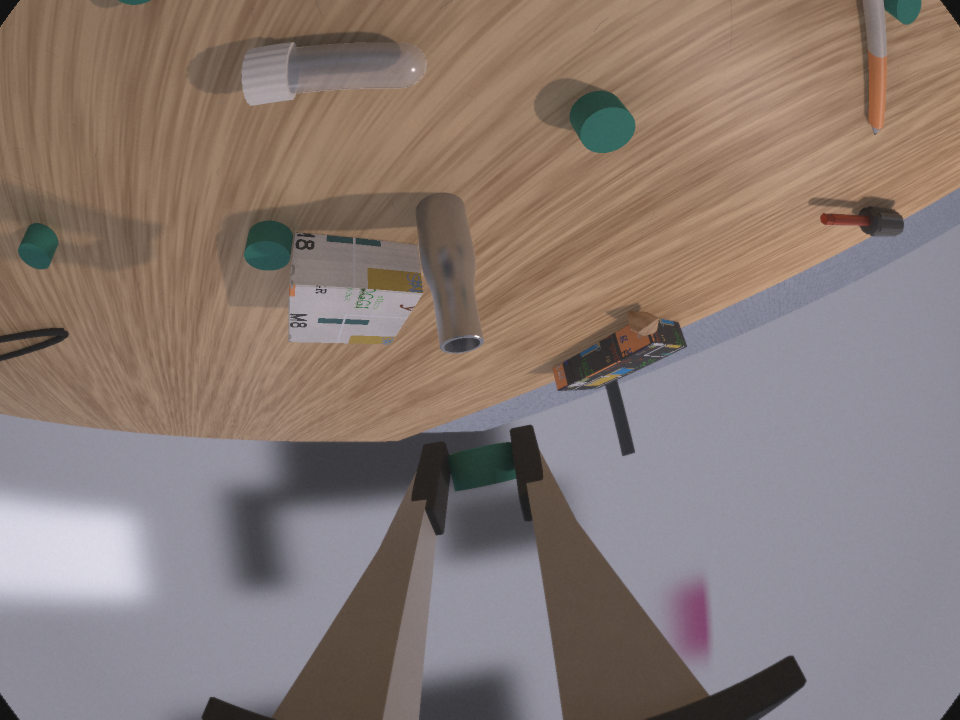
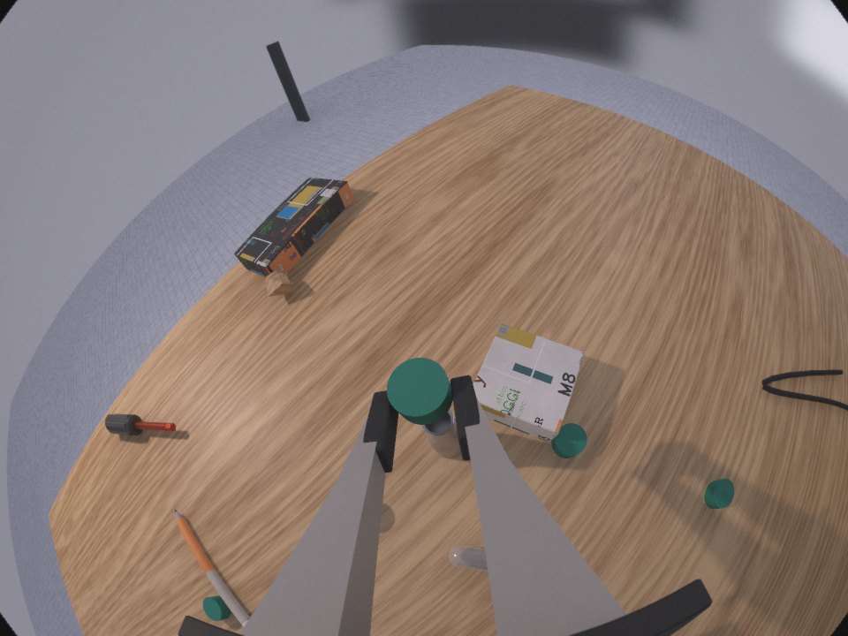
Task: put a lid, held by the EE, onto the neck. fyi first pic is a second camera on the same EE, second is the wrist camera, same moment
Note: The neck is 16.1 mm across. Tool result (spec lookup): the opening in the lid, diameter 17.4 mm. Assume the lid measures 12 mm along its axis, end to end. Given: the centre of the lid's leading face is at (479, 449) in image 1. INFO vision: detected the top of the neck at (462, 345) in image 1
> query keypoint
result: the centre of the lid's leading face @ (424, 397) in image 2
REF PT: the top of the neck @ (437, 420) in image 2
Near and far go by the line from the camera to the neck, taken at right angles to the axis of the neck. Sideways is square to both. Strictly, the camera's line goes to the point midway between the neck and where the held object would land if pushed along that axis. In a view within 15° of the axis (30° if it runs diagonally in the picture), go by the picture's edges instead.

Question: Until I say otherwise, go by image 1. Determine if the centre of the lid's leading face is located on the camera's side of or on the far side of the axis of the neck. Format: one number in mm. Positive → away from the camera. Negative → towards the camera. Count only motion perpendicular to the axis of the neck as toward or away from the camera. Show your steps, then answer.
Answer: Image 1: leading end at (479, 449), neck at (462, 345)
Image 2: leading end at (424, 397), neck at (437, 420)
Let g be the gap along the axis, d the offset away from image 1's camera, and s the offset to the right in image 1
s ≈ -0.1 mm
In image 1 it looks 34.9 mm out along the axis: 0.93 g + 0.37 d = 34.9
In image 2 it looks 9.9 mm out along the axis: 0.27 g + 0.86 d + 0.43 s = 9.9
Solving: g = 37.6 mm, d = -0.3 mm
Answer: -0.3
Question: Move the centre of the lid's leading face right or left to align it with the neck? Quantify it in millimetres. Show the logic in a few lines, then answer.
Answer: Leading end at (479, 449), neck at (462, 345)
Gap along the axis ≈ 37.7 mm
Pushed straight on, it lands at (461, 345)
Its miss has a component of 0.3 px left
Scale that way ≈ 2.78 px/mm
Offset = 0.3 / 2.78 = 0.1 mm
Answer: 0.1 mm right
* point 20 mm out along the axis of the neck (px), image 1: (471, 398)
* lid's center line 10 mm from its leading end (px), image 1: (485, 478)
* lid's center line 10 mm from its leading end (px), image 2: (418, 388)
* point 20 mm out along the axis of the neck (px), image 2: (431, 409)
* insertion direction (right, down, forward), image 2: [0.17, 0.53, 0.83]
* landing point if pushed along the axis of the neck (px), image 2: (437, 420)
